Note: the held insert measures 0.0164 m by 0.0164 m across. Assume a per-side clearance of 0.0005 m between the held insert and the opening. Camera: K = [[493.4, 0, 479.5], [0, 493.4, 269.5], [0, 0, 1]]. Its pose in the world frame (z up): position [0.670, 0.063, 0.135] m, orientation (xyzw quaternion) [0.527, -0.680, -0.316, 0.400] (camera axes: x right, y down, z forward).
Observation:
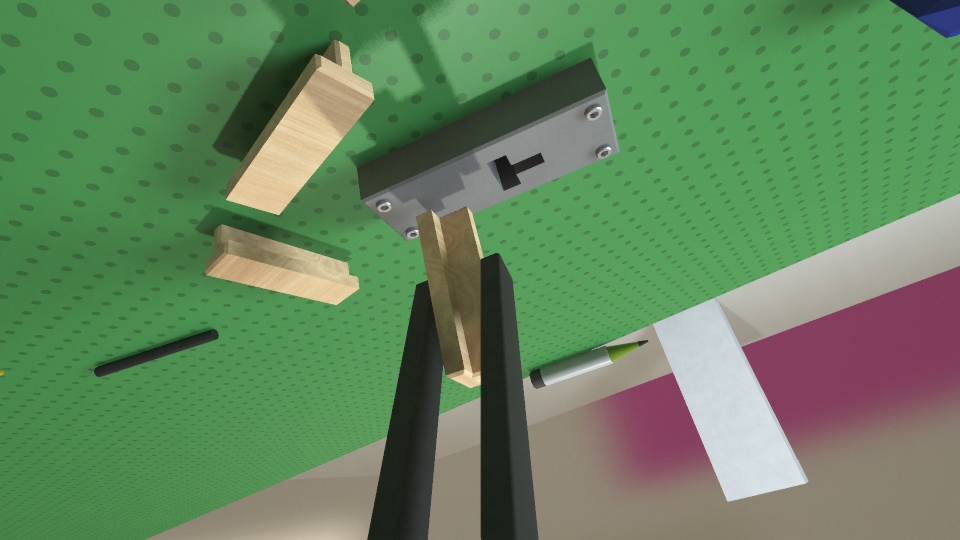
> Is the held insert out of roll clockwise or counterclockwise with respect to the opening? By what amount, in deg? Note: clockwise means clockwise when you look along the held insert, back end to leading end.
0°
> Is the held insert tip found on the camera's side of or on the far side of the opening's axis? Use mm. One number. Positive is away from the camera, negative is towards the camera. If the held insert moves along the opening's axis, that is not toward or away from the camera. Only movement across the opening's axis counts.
6
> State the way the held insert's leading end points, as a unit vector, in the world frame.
[0.00, 0.00, -1.00]
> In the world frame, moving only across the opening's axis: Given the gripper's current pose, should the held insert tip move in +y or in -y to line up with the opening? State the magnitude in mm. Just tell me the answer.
-y, 28 mm
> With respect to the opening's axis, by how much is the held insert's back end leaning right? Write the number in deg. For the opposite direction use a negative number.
0
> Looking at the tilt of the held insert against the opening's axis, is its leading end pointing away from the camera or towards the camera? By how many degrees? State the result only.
0°
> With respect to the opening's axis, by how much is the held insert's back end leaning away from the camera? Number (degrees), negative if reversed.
0
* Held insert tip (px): (447, 216)
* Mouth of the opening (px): (518, 167)
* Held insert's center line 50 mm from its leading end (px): (478, 352)
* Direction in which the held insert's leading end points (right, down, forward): [-0.21, -0.85, 0.48]
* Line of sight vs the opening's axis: 51°
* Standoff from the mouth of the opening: 7 mm
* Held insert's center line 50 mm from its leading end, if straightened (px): (478, 352)
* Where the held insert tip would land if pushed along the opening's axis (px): (443, 199)
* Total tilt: 0°
